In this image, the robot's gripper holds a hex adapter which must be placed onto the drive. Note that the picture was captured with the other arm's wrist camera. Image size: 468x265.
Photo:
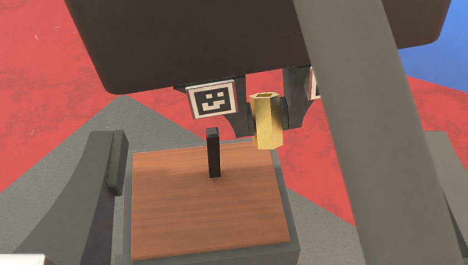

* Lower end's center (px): (268, 145)
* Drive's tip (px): (212, 131)
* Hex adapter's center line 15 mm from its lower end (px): (265, 114)
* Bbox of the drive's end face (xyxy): [206, 126, 218, 135]
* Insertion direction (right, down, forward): [0.00, 0.63, 0.77]
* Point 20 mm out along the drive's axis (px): (210, 103)
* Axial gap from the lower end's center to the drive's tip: 8 mm
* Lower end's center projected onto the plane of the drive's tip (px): (266, 156)
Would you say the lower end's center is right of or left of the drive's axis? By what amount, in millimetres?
27 mm right
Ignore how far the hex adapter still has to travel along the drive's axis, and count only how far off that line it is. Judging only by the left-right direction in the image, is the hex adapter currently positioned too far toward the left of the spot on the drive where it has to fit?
No
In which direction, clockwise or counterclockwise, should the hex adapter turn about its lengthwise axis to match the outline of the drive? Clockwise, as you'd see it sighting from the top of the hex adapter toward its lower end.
Counterclockwise
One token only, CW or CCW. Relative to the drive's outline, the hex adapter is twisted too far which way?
CW
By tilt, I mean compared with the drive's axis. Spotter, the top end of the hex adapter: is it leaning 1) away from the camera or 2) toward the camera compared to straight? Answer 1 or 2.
1
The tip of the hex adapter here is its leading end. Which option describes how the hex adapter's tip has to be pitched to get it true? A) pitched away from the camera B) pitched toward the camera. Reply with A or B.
A
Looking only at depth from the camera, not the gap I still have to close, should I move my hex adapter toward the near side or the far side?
Toward the far side.
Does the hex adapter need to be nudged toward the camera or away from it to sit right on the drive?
Away from it
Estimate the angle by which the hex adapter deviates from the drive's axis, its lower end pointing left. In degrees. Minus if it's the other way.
-6
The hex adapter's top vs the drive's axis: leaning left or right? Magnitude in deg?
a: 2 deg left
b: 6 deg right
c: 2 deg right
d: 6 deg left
d
